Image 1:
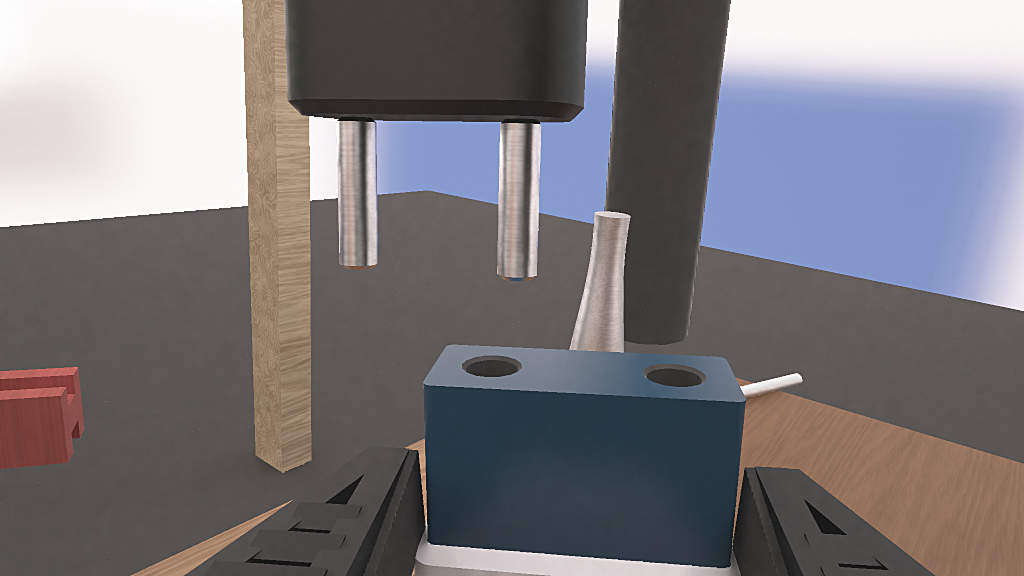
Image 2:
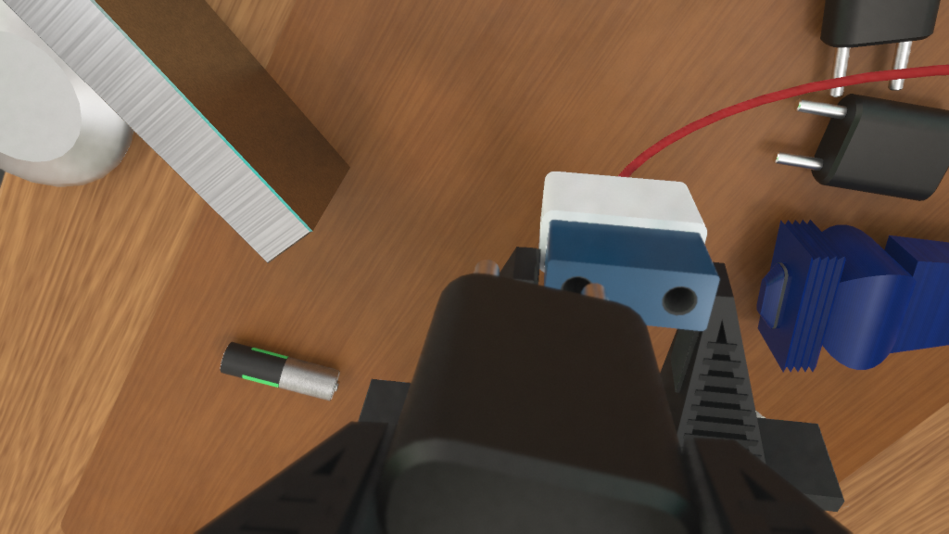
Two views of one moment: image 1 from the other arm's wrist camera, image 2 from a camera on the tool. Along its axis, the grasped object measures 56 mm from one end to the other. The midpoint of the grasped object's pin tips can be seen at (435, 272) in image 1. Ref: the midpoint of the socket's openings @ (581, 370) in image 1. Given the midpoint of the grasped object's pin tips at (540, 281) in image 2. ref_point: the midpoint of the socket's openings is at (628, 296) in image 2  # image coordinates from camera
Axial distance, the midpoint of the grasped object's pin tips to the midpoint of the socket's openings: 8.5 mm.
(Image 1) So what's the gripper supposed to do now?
Tilt the grasped object's tail end 4 deg toward the camera, pivoting on its tip. Twist it 8 deg counterclockwise, as seen from its tail end. Move the grasped object 15.9 mm right and 8.3 mm toward the camera. Then guide it straight in.
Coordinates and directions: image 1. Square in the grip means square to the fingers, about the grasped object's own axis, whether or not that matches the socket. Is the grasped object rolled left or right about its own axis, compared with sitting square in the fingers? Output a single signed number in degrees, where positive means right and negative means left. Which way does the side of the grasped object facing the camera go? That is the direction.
-12
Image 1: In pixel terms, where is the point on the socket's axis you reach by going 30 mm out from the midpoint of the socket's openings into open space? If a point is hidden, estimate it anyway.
(591, 69)
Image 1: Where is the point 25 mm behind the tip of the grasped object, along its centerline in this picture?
(436, 40)
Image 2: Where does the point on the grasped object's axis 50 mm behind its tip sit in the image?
(535, 493)
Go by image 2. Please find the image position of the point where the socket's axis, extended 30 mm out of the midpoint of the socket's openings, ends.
(646, 401)
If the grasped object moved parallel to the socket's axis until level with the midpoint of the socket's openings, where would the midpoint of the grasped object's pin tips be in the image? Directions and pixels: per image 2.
(541, 258)
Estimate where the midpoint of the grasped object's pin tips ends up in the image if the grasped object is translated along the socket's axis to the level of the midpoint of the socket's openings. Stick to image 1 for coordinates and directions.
(437, 343)
